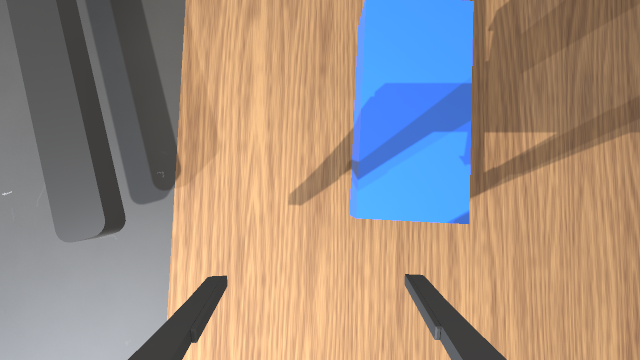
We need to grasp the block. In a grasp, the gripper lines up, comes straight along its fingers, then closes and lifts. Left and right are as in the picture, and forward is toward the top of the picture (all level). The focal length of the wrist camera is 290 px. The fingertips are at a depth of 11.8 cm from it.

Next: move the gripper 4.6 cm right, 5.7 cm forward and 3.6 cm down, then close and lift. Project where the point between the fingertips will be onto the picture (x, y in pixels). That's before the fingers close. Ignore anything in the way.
[401, 155]

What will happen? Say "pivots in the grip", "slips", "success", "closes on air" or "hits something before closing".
success

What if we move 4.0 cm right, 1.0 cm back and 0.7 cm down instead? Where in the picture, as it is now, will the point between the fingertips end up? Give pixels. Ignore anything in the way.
[408, 298]
